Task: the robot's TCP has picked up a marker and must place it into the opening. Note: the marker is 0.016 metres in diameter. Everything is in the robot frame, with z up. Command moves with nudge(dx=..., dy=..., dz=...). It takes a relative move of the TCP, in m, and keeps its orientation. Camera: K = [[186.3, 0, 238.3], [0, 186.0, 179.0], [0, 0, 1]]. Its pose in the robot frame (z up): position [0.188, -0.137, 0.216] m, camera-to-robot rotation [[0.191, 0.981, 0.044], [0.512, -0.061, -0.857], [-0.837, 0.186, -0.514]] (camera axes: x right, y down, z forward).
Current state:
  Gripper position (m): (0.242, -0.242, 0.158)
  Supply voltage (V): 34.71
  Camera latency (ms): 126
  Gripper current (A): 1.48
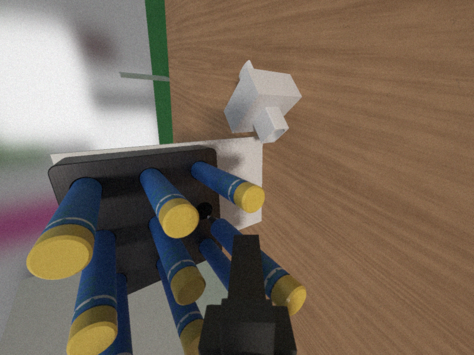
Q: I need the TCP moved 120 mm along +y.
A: nudge(dx=0.000, dy=0.120, dz=0.000)

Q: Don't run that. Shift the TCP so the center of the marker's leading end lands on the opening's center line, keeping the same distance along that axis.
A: nudge(dx=-0.002, dy=0.001, dz=0.000)
